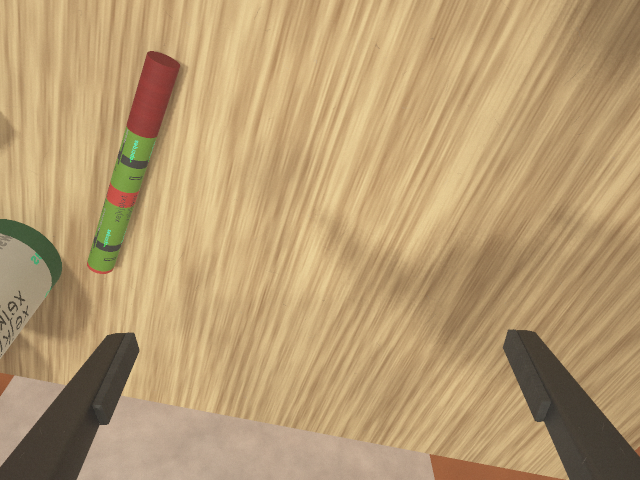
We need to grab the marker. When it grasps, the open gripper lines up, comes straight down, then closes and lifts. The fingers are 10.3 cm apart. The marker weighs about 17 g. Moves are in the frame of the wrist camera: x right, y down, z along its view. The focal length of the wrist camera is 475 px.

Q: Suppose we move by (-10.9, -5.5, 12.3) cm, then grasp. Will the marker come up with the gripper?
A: No.
